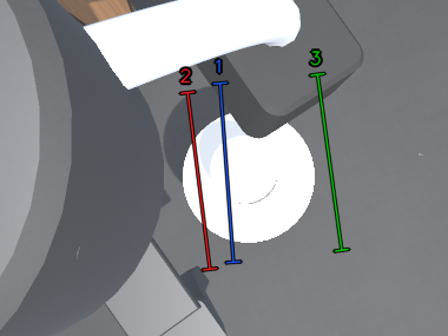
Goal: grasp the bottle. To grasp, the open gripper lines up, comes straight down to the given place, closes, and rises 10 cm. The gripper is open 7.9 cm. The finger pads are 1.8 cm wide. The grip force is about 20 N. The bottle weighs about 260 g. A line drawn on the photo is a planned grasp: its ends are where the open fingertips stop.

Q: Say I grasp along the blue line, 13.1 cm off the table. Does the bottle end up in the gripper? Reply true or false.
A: true
